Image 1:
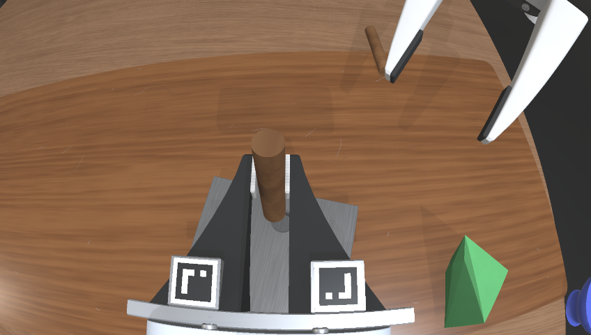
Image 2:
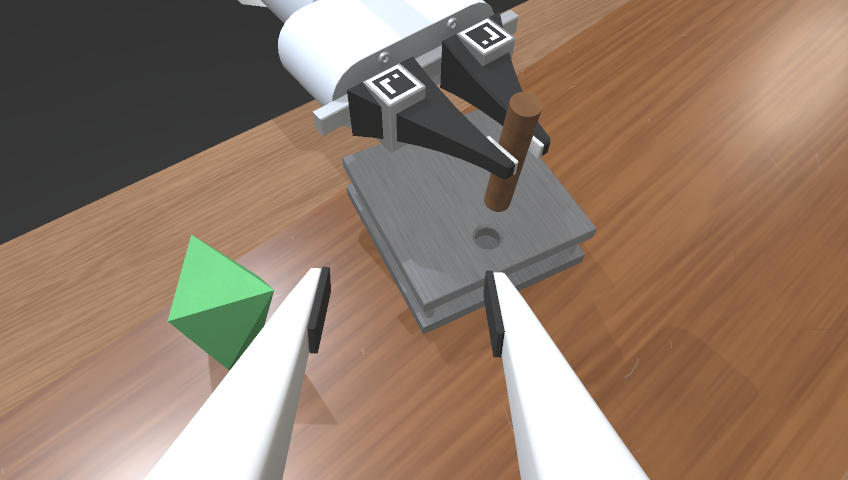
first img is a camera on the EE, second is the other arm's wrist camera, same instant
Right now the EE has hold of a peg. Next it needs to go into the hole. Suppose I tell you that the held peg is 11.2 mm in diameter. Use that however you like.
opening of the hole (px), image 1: (282, 220)
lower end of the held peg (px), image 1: (274, 211)
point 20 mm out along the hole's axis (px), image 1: (282, 209)
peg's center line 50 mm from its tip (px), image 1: (269, 157)
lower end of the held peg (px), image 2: (497, 200)
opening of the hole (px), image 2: (487, 236)
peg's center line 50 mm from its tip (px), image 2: (520, 122)
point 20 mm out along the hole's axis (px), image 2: (492, 210)
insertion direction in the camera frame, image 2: [-0.01, 0.55, 0.84]
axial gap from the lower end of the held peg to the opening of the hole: 22.0 mm
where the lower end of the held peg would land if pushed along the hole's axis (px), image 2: (491, 230)
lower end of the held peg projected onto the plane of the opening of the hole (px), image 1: (276, 223)
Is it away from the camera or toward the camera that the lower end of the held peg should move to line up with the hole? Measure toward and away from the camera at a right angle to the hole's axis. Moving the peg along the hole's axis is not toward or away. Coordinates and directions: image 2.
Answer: toward
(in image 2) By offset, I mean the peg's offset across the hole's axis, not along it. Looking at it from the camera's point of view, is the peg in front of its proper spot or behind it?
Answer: behind
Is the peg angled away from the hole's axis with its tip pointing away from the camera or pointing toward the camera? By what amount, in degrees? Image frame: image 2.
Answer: away, 3°
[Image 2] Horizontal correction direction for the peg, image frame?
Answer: left
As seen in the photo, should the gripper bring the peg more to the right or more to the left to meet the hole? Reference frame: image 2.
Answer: It should bring it more to the left.
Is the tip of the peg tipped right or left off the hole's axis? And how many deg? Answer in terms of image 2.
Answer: left, 3°
